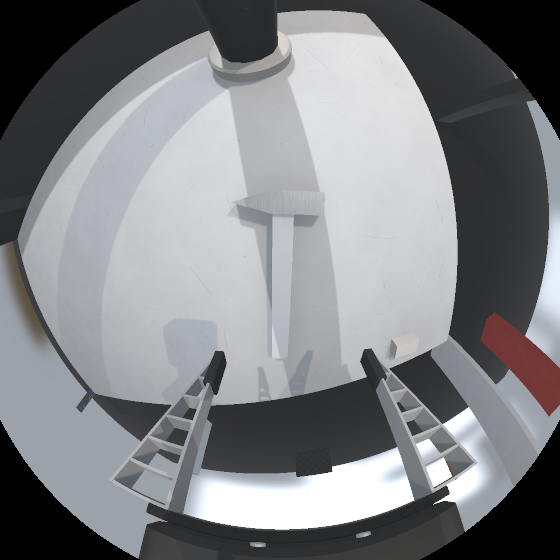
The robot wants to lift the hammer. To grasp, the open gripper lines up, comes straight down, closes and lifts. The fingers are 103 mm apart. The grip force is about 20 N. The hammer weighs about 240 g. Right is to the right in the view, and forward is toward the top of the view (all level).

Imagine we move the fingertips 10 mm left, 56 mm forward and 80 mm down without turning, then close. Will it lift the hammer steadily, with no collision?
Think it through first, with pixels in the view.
Open fingertips: (229, 256) and (333, 256)
Their height above the table: 6 mm
Way in: clear.
The fingers overlap it by 9 mm from their tips.
Width at the pads: 18 mm
Once gripped, the pads press on it head-on.
Weight: about 240 g
Center of mass: (285, 214), 40 mm horizontally from the middle of where it's gripped
The pads can hold that.
Answer: Yes.
